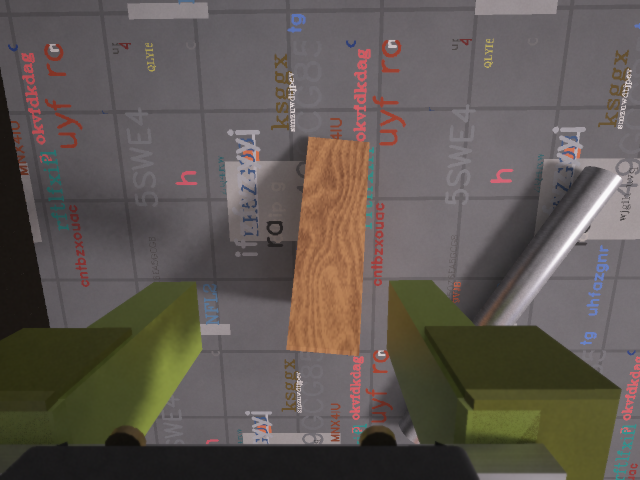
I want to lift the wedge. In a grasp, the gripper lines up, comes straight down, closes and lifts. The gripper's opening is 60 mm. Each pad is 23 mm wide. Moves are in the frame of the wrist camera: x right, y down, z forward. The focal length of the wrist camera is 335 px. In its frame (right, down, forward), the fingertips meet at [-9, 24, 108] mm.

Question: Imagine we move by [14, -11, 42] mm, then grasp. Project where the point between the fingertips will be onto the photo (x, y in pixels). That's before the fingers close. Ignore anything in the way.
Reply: [332, 268]

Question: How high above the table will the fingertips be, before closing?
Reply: 31 mm

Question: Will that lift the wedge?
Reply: Yes
